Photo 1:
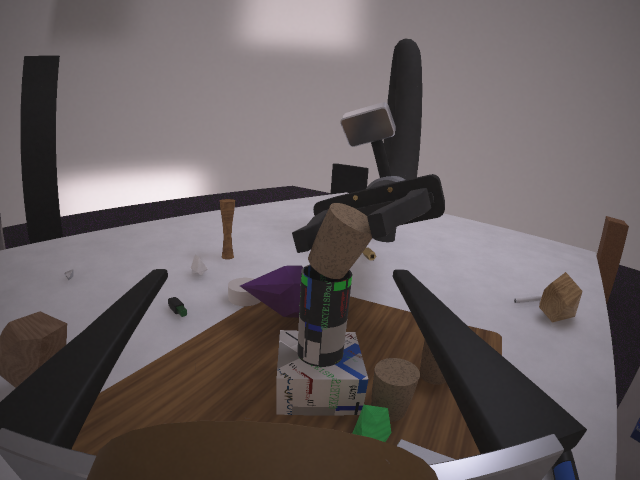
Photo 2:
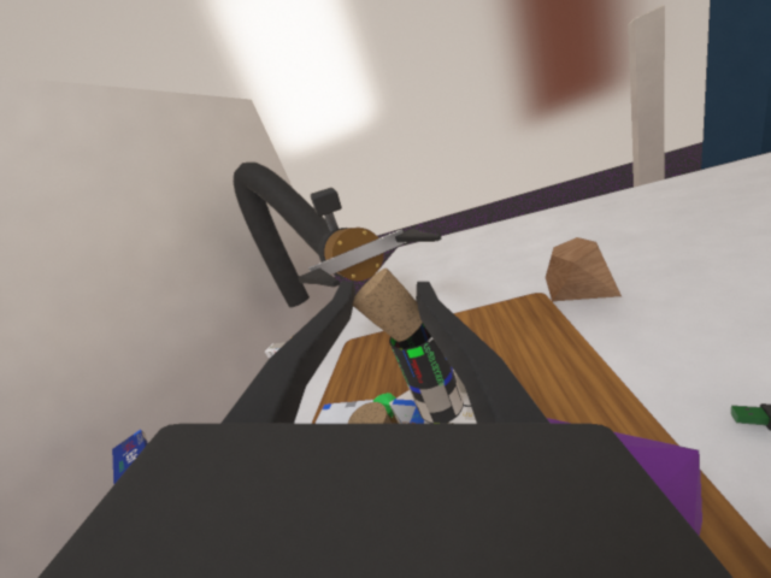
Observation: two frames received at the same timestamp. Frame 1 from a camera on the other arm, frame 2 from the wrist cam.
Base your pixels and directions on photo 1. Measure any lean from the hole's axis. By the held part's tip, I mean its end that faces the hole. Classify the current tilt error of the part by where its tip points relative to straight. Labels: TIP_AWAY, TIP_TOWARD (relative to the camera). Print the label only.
TIP_AWAY

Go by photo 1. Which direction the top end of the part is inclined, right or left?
It is inclined to the right.
